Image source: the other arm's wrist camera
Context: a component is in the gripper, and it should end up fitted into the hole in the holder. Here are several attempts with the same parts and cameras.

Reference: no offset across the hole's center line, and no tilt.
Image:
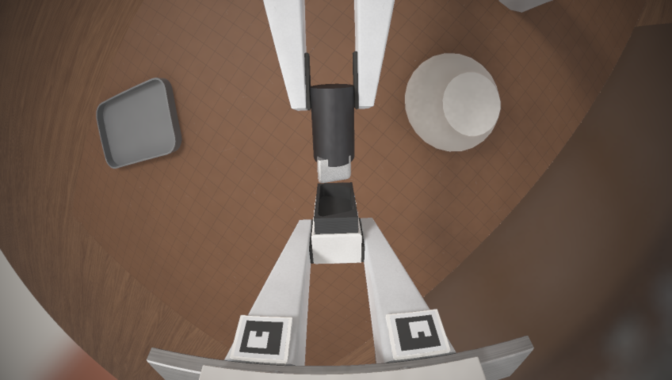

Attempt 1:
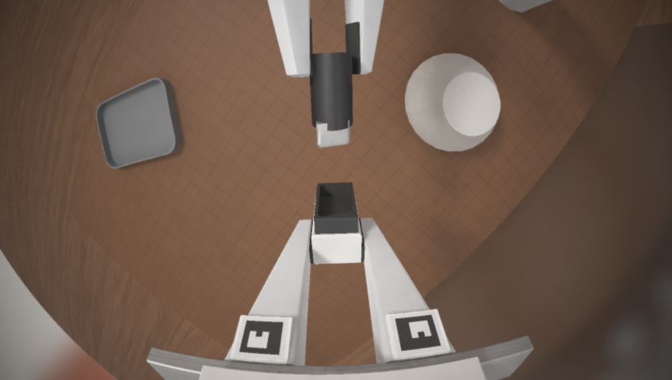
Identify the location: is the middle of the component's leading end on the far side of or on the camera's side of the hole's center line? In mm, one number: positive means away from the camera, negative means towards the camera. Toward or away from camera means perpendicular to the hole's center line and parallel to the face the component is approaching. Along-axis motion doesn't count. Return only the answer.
5

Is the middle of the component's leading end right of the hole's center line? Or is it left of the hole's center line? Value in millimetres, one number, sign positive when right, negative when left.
0

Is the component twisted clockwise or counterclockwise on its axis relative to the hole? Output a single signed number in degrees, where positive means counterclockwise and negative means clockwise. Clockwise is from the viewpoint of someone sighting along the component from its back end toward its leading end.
2

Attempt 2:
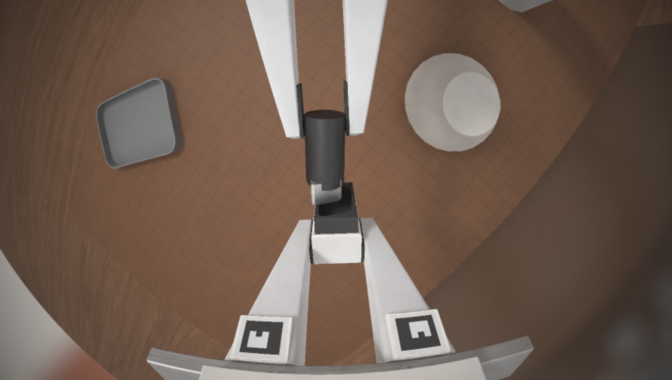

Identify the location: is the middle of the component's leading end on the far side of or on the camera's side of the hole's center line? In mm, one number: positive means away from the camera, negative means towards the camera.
5

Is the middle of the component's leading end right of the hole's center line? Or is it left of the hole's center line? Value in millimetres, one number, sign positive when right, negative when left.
-5

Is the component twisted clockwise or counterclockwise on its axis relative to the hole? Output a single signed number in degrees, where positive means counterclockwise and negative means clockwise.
4

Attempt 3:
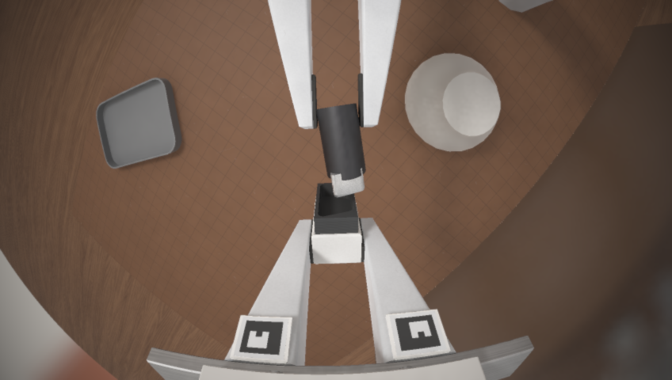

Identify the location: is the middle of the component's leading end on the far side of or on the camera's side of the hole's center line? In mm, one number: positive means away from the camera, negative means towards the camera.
2

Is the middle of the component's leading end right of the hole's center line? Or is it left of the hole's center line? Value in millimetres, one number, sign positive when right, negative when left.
6

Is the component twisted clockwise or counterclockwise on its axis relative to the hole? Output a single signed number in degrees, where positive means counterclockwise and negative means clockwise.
0
